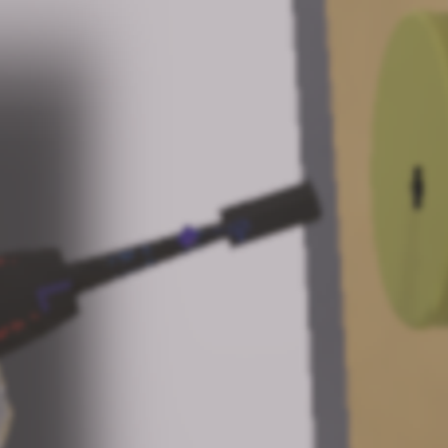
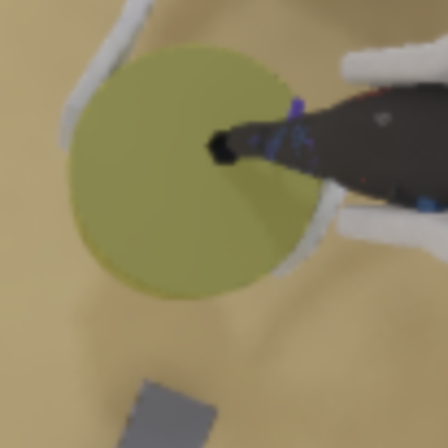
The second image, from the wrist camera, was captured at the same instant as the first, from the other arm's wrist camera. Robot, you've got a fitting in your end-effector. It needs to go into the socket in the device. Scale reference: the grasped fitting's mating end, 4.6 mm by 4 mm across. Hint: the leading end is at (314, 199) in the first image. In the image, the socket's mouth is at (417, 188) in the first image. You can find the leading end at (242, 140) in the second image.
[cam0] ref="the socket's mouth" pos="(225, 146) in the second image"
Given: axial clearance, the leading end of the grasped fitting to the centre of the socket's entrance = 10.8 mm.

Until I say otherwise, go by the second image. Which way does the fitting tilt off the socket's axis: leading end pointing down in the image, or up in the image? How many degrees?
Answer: 8.2° up

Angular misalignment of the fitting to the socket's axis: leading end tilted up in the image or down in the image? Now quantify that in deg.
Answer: 8.2° up

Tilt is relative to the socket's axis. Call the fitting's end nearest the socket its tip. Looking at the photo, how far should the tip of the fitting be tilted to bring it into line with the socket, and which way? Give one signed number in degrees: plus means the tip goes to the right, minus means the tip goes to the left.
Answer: 16.0°

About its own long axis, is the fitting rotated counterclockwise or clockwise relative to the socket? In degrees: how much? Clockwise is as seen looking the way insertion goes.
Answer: Hard to tell from this view: somewhere between 10.0° clockwise and 20.0° counterclockwise. I'd look again from closer, or from another side.

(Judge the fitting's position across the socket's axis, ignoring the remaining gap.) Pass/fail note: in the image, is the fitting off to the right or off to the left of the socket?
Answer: Off to the right
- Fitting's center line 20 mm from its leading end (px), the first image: (126, 262)
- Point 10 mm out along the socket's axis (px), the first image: (322, 188)
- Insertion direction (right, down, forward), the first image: [0.99, 0.01, 0.13]
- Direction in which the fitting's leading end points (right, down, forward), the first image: [0.94, -0.30, 0.15]
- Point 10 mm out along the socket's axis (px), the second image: (233, 136)
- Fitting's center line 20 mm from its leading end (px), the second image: (311, 141)
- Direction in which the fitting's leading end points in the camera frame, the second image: [-0.28, 0.01, 0.96]
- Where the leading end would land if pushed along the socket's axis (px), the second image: (233, 151)
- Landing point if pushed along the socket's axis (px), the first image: (417, 199)
